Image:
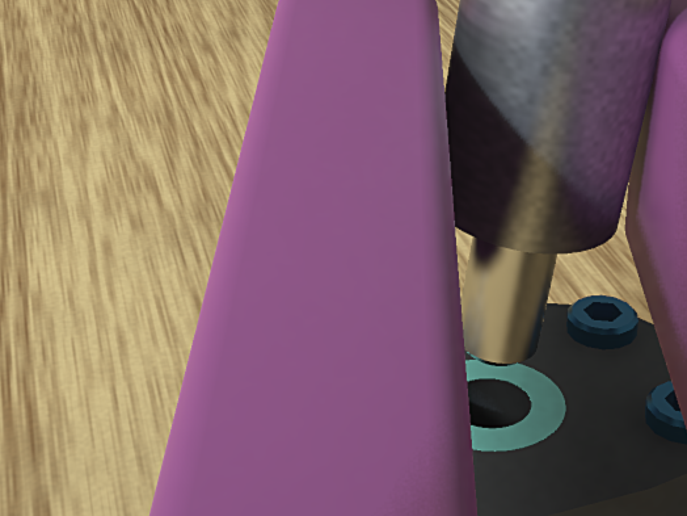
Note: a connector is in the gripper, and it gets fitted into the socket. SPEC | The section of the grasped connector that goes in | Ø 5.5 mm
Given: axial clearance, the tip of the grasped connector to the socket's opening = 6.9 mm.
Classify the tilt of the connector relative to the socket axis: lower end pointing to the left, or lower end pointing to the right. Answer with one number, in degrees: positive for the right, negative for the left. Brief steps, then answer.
Lower end at (494, 349)
20 mm back along its center line: (549, 72)
If it were straight, that would be at (504, 69)
The difference has a component of 45.4 px to the right
At about 16.82 px/mm, that's 45.4 / 16.82 = 2.7 mm
Its tail end leans asin(2.7 / 20) = 8° that way, so its lower end points to the left
So: -8
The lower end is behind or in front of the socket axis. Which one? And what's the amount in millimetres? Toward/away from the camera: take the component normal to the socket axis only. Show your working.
Lower end at (494, 349), socket at (489, 403)
Gap along the axis ≈ 6.9 mm
Pushed straight in, it lands at (491, 432)
Its miss has a component of 29.6 px toward the viewer
Scale that way ≈ 8.81 px/mm
Offset = 29.6 / 8.81 = 3.4 mm
So: in front, 3.4 mm
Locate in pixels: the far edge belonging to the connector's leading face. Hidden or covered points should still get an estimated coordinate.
(494, 333)
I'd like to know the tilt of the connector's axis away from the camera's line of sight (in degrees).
57°
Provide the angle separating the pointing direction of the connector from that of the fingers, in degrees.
89°
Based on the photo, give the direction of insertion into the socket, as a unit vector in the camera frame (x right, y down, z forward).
[0.00, 0.90, 0.44]
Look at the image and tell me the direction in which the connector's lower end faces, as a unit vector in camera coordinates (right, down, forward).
[-0.14, 0.89, 0.44]
